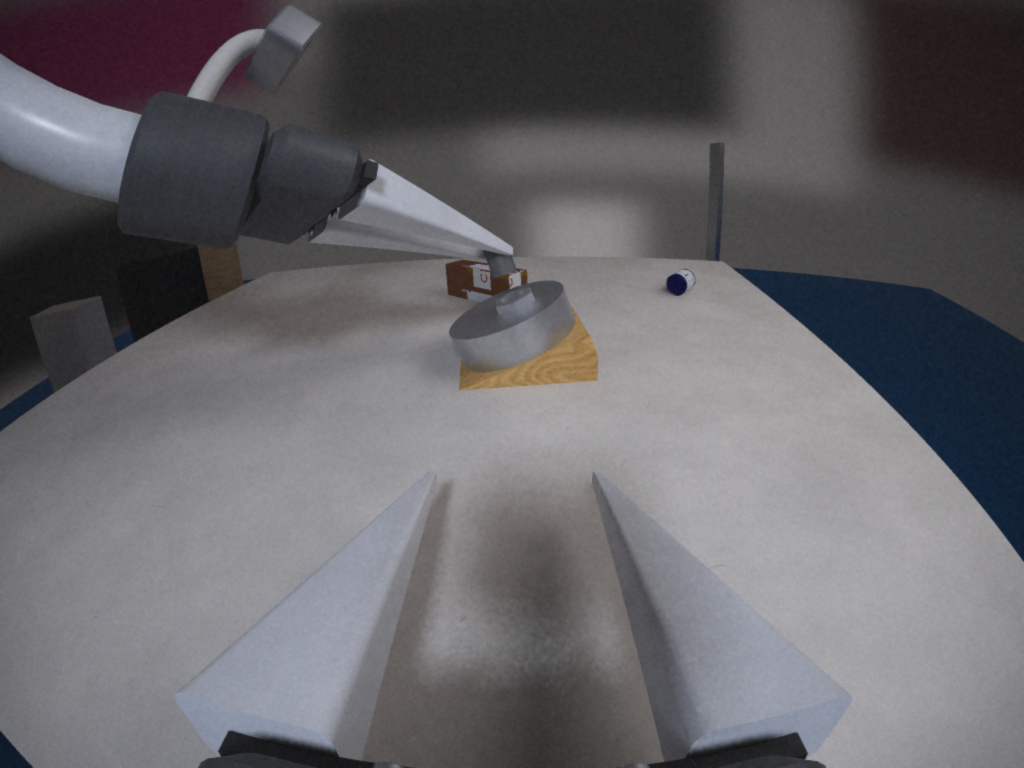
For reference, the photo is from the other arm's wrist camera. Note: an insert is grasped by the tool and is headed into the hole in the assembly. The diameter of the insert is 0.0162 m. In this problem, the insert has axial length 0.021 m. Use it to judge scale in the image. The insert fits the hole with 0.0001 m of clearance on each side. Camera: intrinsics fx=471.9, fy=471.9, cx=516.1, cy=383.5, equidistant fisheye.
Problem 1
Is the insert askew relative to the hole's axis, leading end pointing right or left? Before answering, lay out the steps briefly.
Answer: Leading end at (504, 274)
10 mm back along its center line: (499, 259)
If it were straight, that would be at (498, 260)
The difference has a component of 1.1 px right
At about 1.58 px/mm, that's 1.1 / 1.58 = 0.7 mm
Its tail end leans asin(0.7 / 10) = 4° that way, so its leading end points left
Answer: left
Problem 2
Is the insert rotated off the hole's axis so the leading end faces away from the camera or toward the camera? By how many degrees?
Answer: toward, 11°
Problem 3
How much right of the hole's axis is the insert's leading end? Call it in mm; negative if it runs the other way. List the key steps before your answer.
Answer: Leading end at (504, 274), hole at (512, 296)
Gap along the axis ≈ 15.6 mm
Pushed straight in, it lands at (514, 295)
Its miss has a component of 1.3 px right
Scale that way ≈ 1.55 px/mm
Offset = 1.3 / 1.55 = 0.8 mm
Answer: 0.8
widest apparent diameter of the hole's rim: 25 px
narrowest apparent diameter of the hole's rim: 7 px
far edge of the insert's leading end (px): (504, 274)
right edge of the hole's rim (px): (524, 291)
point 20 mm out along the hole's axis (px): (501, 268)
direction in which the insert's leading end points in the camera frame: [0.32, 0.91, 0.25]
